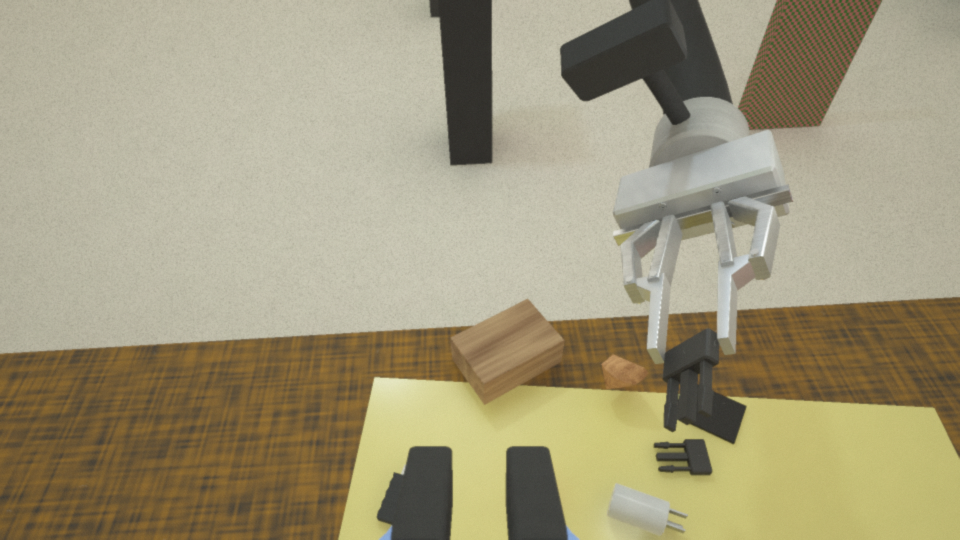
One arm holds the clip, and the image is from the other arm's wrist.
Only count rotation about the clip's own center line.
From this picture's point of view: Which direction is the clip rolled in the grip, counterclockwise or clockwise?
Counterclockwise
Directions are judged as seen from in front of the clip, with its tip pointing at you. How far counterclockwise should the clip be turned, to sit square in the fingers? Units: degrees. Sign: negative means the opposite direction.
-29.1
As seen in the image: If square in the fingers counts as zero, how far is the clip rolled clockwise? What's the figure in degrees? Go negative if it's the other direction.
-29.1
